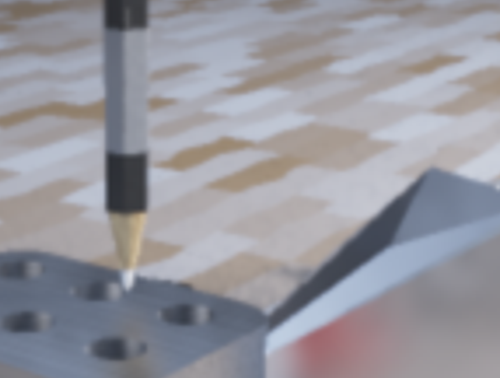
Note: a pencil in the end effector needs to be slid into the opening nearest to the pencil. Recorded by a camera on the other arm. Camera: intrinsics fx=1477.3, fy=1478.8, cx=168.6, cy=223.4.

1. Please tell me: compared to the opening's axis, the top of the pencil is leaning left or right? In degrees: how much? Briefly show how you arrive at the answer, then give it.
Bottom at (127, 288)
30 mm back along its center line: (126, 95)
If it were straight, that would be at (126, 95)
The difference has a component of 0.0 px left
At about 6.84 px/mm, that's 0.0 / 6.84 = 0.0 mm
Its top leans asin(0.0 / 30) = 0° that way
Answer: 0 deg
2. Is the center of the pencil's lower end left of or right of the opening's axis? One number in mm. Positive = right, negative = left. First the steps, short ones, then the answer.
Bottom at (127, 288), opening at (99, 291)
Gap along the axis ≈ 1.5 mm
Pushed straight in, it lands at (127, 297)
Its miss has a component of 27.9 px right
Scale that way ≈ 6.52 px/mm
Offset = 27.9 / 6.52 = 4.3 mm
Answer: 4.3
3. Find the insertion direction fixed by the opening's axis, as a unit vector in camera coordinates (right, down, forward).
[-0.01, 0.95, 0.30]
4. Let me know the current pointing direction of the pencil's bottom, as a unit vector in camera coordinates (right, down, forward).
[-0.01, 0.95, 0.30]
